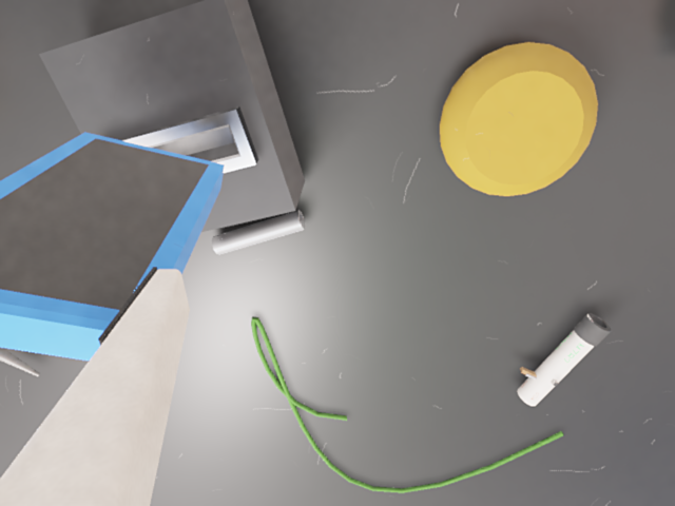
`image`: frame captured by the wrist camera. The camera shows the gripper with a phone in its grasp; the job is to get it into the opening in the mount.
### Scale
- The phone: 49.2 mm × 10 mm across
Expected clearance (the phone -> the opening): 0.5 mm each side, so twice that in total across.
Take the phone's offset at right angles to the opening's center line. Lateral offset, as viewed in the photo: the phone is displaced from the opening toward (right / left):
Left
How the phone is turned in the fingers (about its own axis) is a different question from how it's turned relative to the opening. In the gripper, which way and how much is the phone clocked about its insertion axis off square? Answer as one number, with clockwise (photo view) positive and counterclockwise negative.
17°
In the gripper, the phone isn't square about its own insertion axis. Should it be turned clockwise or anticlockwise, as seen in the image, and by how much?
anticlockwise, 17°
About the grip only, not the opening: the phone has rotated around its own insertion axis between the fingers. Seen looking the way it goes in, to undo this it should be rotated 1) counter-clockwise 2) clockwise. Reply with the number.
1
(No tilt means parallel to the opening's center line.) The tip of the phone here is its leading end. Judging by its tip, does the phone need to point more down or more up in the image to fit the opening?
up
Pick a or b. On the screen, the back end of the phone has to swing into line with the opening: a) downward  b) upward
a
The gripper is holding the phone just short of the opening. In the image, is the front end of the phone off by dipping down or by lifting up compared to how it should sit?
down
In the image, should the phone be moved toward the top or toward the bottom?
Bottom
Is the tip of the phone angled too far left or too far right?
Too far left
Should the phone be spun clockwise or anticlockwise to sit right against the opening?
anticlockwise
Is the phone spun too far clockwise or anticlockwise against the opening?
clockwise
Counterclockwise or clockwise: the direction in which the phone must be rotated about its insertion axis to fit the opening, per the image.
counterclockwise
